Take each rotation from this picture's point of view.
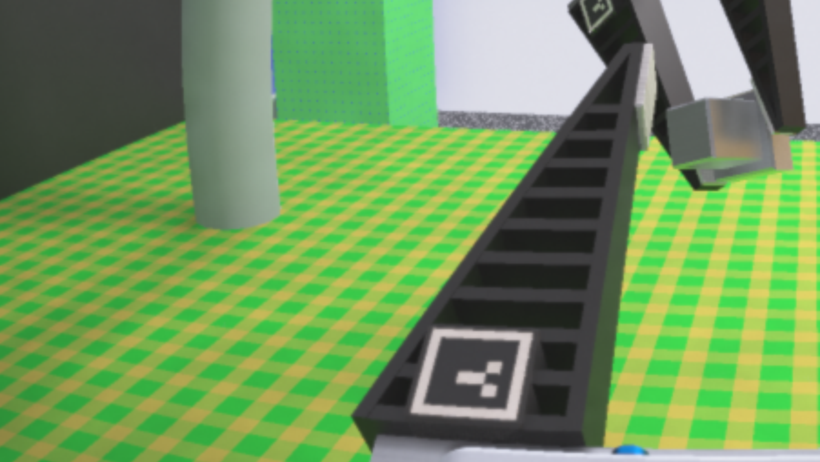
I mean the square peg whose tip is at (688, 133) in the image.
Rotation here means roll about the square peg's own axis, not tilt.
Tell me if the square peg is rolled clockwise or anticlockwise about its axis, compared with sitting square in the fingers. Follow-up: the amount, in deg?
Clockwise, 19°
